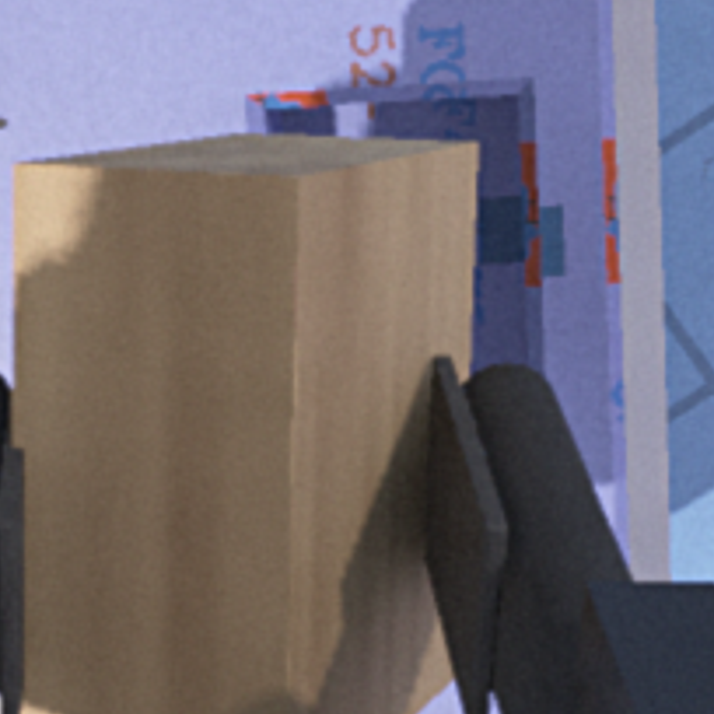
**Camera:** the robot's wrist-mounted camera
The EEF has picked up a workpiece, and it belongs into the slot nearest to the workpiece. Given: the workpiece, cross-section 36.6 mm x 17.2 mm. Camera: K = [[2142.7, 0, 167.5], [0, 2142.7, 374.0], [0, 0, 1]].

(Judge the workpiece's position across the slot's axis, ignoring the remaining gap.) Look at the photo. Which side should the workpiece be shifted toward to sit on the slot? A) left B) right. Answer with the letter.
B
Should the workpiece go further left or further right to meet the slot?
right
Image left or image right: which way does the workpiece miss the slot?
Image left
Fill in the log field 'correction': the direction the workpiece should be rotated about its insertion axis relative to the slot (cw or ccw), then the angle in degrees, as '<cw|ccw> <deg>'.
ccw 4
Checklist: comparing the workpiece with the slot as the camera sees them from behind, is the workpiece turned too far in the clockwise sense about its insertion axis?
Yes
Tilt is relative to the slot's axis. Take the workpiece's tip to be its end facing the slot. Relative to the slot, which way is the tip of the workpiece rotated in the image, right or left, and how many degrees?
Right, 13 degrees
